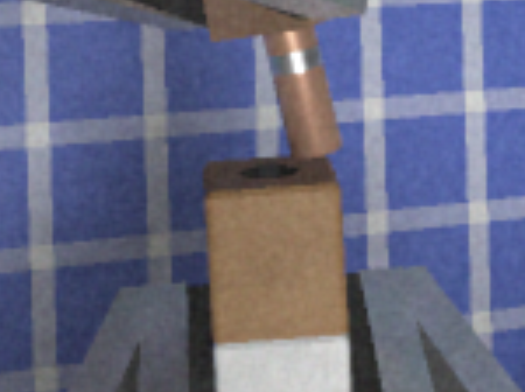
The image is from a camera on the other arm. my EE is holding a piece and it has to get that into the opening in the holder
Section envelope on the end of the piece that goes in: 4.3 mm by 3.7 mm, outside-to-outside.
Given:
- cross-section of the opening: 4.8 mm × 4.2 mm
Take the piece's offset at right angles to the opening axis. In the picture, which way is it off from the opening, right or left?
right

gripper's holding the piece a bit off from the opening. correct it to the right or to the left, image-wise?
to the left

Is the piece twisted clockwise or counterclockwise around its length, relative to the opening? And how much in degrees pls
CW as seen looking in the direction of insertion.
clockwise, 38°

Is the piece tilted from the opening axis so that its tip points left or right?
right

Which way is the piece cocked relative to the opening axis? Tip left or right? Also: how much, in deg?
right, 10°
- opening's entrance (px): [269, 171]
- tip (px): [317, 151]
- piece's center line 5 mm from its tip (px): [300, 82]
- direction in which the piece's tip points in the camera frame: [0.23, 0.97, 0.07]
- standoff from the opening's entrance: 1.1 mm
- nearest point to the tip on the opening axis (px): [268, 156]
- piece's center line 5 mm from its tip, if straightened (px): [313, 81]
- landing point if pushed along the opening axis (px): [318, 167]
